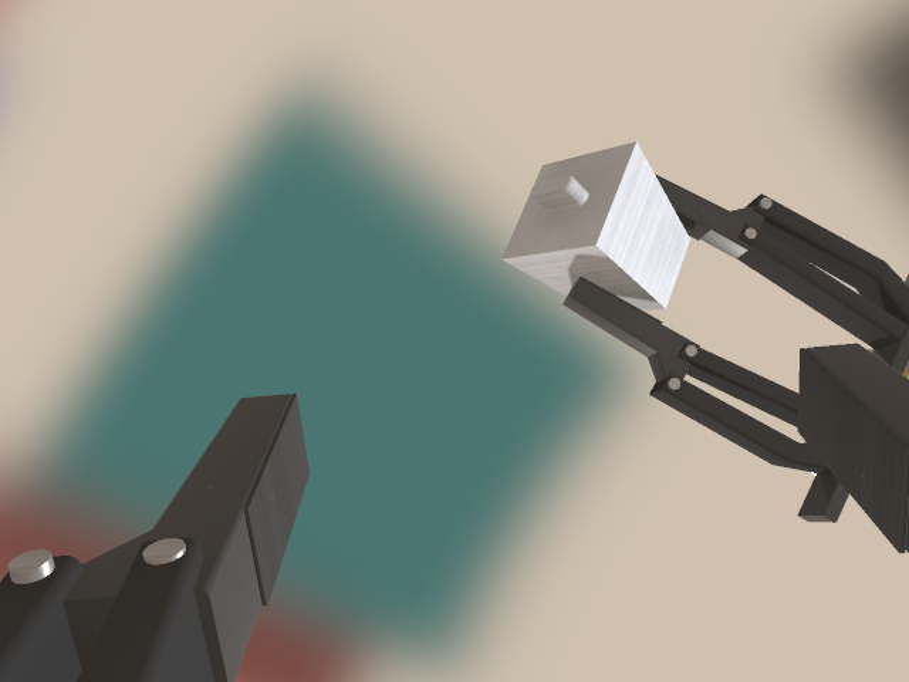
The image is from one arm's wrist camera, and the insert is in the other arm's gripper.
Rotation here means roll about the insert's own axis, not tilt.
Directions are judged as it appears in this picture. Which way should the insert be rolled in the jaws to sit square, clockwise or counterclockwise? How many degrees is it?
11° clockwise
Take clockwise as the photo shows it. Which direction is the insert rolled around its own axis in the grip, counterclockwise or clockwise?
Counterclockwise
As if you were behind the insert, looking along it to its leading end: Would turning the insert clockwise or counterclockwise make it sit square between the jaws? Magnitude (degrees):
11° counterclockwise
